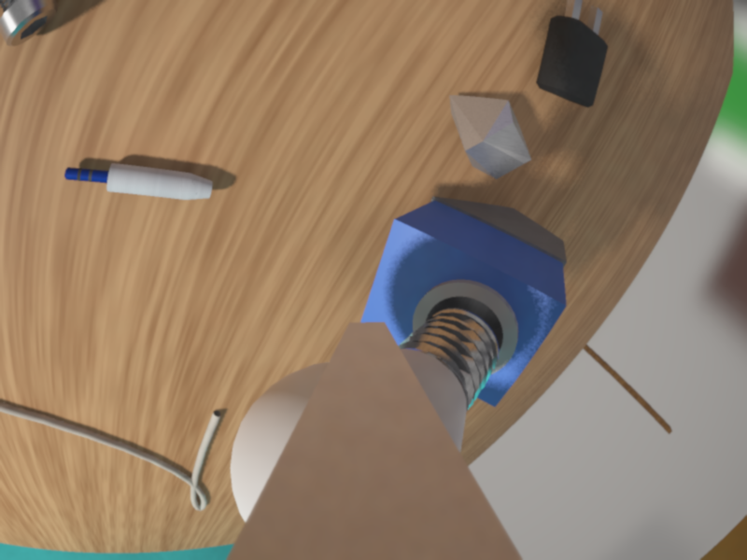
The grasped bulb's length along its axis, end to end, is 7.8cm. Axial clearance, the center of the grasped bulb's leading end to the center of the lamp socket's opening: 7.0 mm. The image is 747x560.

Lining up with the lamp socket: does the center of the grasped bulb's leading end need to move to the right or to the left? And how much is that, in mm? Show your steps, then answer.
Leading end at (461, 344), lamp socket at (463, 333)
Gap along the axis ≈ 7.0 mm
Pushed straight in, it lands at (466, 333)
Its miss has a component of 3.0 px to the right
Scale that way ≈ 3.04 px/mm
Offset = 3.0 / 3.04 = 1.0 mm
So: Left, 1.0 mm

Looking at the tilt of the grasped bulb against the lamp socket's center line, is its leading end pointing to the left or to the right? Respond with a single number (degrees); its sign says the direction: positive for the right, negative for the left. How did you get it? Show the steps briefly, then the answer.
Leading end at (461, 344)
20 mm back along its center line: (430, 380)
If it were straight, that would be at (441, 382)
The difference has a component of 10.2 px to the left
At about 3.76 px/mm, that's 10.2 / 3.76 = 2.7 mm
Its back end leans asin(2.7 / 20) = 8° that way, so its leading end points to the right
So: +8

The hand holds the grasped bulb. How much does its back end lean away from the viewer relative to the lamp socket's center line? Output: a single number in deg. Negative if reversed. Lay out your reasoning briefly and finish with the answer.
Leading end at (461, 344)
20 mm back along its center line: (430, 380)
If it were straight, that would be at (441, 382)
The difference has a component of 3.6 px away from the viewer
At about 2.83 px/mm, that's 3.6 / 2.83 = 1.3 mm
Its back end leans asin(1.3 / 20) = 4° that way, so its leading end points toward the viewer
So: +4

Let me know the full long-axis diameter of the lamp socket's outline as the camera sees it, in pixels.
80 px

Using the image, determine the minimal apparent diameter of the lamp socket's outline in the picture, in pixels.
68 px

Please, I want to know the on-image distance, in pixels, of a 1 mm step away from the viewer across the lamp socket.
2.6

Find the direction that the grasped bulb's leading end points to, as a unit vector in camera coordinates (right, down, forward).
[0.59, -0.34, 0.73]
